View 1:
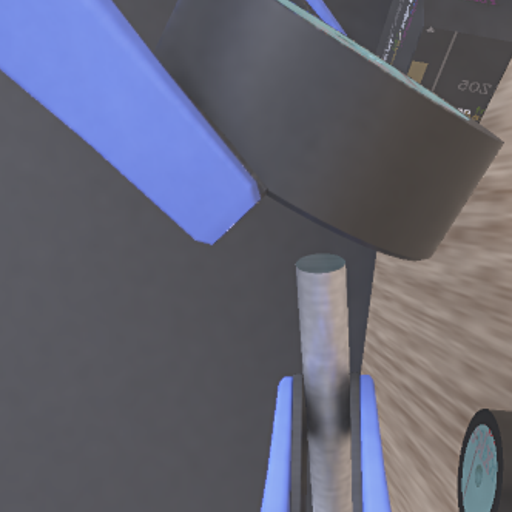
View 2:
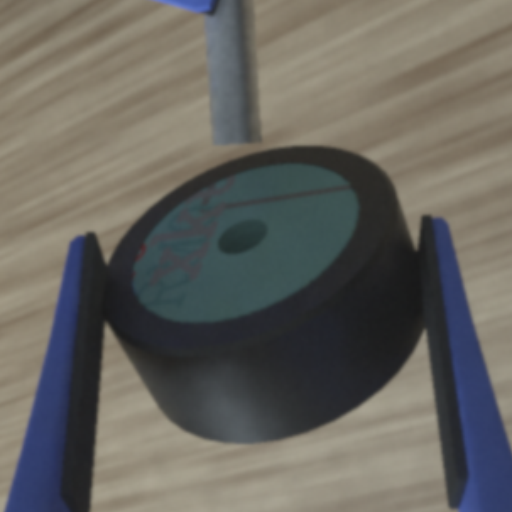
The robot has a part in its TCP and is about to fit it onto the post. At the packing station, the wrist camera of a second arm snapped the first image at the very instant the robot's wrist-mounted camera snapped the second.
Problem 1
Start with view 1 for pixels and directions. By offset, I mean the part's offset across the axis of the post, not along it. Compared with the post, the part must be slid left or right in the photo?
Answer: Right
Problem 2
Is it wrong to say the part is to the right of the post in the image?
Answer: Yes
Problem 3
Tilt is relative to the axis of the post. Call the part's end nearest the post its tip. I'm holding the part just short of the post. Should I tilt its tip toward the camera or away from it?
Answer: Away from the camera.
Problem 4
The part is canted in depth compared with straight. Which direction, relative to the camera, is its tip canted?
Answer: Toward the camera
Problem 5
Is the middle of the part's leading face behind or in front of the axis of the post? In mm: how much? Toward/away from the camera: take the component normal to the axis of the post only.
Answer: behind, 2 mm
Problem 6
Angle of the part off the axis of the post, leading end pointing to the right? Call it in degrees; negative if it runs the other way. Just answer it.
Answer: -33
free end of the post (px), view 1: [320, 263]
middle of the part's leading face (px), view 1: [290, 172]
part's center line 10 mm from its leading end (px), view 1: [326, 108]
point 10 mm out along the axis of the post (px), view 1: [317, 197]
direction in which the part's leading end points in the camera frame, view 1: [-0.51, 0.79, 0.34]
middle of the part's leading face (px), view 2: [242, 236]
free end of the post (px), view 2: [236, 143]
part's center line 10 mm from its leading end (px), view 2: [265, 286]
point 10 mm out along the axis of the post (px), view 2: [240, 211]
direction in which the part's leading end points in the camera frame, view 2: [-0.33, -0.74, -0.59]
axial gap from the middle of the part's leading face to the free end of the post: 13 mm
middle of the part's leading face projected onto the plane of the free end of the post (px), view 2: [237, 144]
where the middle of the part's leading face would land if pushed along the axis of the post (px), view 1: [297, 260]
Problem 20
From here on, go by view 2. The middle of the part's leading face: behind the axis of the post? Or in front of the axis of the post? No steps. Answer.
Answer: in front
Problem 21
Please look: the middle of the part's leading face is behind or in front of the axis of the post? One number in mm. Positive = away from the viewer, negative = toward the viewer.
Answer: -4
